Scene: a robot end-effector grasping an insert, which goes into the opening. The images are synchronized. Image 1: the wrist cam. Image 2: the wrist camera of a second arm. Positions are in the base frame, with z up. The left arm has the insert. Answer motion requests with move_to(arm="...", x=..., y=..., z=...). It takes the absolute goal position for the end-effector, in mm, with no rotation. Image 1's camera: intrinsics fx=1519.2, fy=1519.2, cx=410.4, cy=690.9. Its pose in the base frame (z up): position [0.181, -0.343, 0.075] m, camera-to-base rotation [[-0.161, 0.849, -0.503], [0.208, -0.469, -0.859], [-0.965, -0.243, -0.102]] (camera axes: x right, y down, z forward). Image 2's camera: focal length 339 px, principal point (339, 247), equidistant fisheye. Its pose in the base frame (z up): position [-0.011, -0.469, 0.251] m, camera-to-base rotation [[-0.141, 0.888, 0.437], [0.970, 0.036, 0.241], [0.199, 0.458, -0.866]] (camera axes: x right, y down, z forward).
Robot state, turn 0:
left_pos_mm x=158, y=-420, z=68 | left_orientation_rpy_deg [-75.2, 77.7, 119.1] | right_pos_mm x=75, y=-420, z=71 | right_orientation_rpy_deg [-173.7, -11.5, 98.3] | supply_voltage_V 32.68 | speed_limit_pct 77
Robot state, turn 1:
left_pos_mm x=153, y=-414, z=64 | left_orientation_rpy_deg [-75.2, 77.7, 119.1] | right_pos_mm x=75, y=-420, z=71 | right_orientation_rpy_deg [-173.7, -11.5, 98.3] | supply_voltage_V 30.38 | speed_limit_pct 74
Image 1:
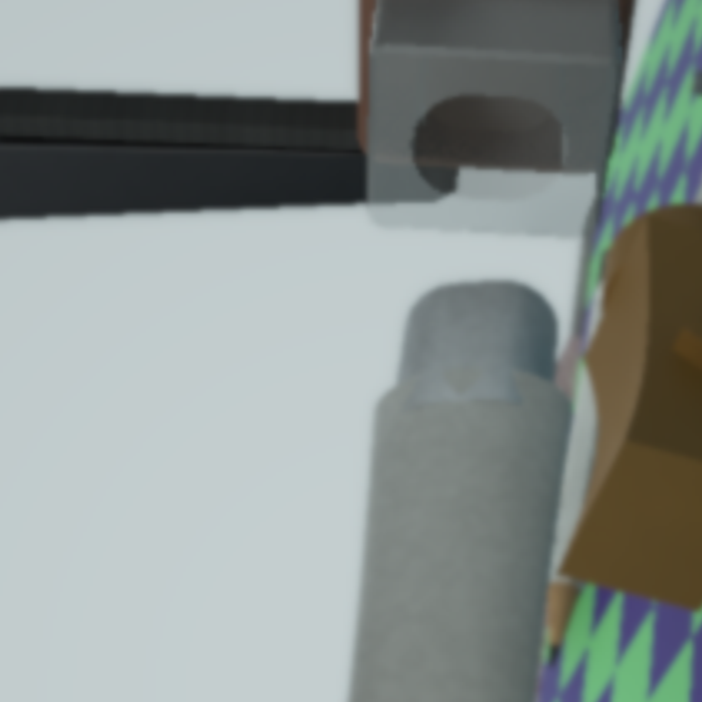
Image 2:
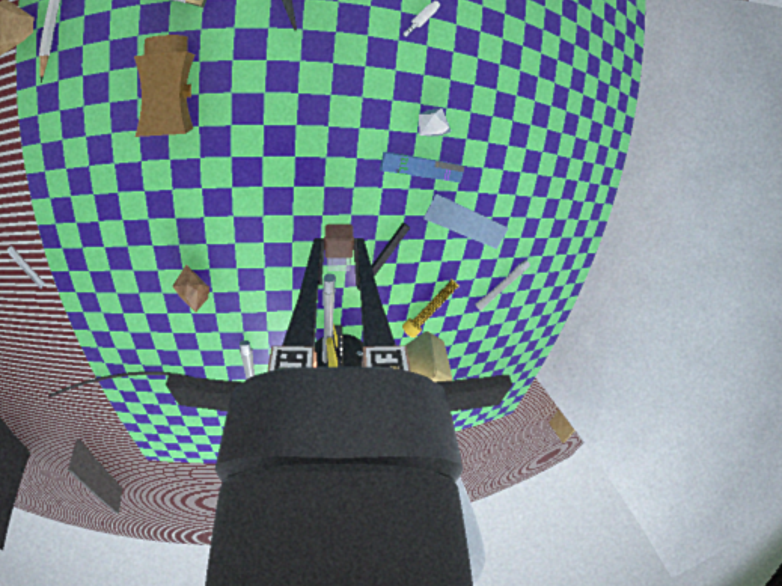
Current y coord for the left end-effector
-414 mm
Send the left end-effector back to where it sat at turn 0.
move_to(arm="left", x=158, y=-420, z=68)
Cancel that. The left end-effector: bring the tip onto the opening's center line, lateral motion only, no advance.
move_to(arm="left", x=152, y=-408, z=65)
